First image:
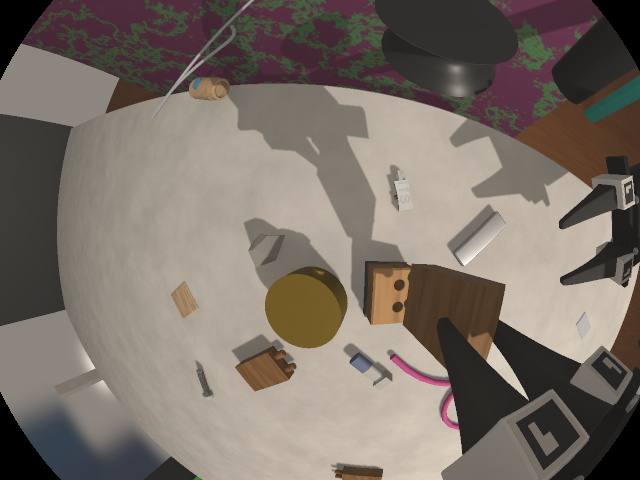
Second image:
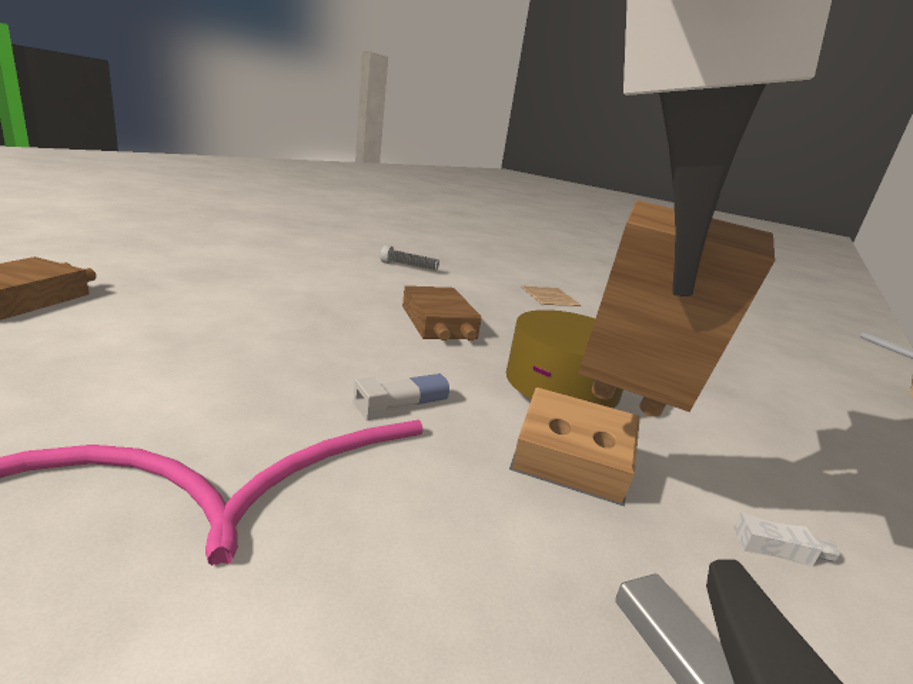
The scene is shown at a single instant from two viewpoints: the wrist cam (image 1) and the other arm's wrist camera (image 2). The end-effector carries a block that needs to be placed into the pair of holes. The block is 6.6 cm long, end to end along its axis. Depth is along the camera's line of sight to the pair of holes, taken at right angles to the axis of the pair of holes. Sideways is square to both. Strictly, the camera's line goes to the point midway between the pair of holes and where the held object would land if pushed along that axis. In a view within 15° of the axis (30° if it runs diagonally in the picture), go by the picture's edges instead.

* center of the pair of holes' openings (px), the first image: (398, 296)
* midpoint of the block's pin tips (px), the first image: (410, 290)
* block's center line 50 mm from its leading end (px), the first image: (459, 318)
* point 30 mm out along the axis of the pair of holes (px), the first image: (414, 311)
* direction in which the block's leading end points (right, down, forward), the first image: [-0.05, -0.02, 1.00]
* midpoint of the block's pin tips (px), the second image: (625, 401)
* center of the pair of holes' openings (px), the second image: (582, 432)
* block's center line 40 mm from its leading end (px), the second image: (665, 307)
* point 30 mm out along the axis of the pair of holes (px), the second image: (601, 371)
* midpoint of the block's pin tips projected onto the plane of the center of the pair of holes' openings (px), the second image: (611, 441)
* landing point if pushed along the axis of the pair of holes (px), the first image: (399, 281)
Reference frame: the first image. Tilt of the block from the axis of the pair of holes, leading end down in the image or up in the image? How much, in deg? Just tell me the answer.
down, 1.8°
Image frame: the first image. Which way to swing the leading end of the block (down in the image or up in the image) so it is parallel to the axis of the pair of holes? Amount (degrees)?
up, 1.8°
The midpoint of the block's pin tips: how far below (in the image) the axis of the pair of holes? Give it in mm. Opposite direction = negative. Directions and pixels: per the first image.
-11
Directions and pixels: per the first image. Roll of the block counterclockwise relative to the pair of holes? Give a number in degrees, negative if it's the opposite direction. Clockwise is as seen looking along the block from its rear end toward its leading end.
-4.4
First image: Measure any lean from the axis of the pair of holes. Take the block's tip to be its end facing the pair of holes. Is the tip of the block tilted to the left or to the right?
The tip is tilted to the left.
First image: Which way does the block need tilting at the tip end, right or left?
Right
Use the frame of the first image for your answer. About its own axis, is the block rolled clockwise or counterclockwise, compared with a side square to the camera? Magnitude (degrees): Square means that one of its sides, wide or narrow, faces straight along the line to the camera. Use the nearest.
counterclockwise, 26.7°
